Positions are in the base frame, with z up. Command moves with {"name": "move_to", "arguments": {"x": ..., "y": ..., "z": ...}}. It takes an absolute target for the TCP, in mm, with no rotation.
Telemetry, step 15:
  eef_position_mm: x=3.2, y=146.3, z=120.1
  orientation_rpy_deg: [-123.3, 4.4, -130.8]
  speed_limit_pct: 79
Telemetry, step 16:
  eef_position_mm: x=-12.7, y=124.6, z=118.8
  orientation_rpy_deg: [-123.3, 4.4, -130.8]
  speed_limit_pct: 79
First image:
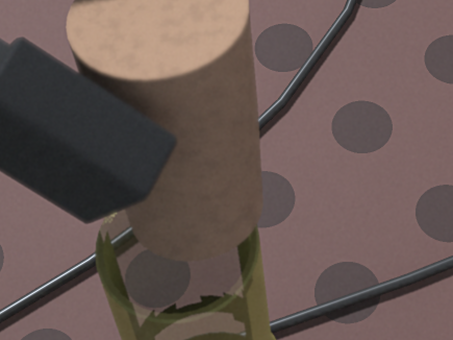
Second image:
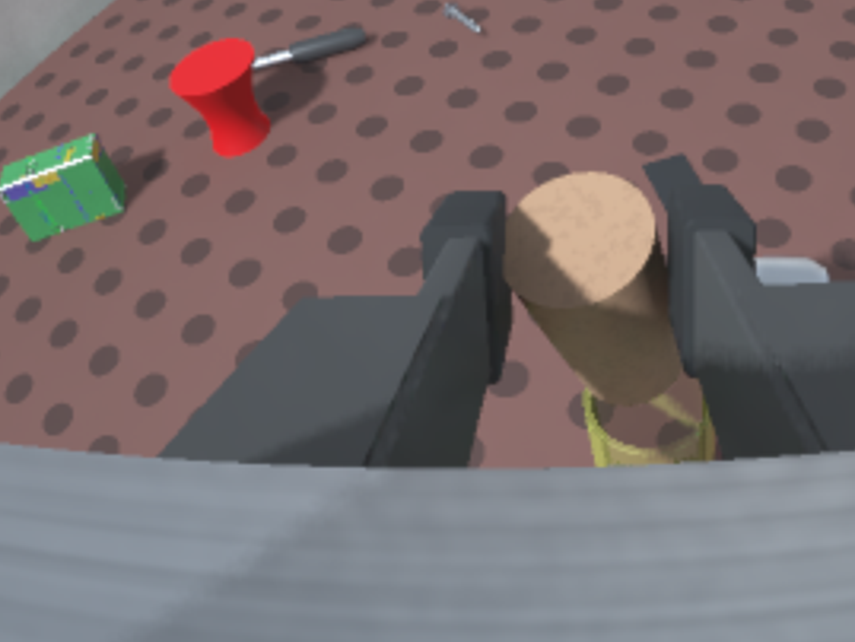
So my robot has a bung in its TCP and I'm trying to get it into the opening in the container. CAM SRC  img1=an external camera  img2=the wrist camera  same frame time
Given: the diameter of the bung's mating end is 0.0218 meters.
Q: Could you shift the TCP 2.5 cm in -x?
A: {"name": "move_to", "arguments": {"x": -37.7, "y": 124.6, "z": 118.8}}
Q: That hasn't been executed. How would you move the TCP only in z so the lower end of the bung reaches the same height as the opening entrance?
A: {"name": "move_to", "arguments": {"x": -12.7, "y": 124.6, "z": 109.1}}
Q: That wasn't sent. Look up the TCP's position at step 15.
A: x=3.2, y=146.3, z=120.1
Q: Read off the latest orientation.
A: [-123.3, 4.4, -130.8]
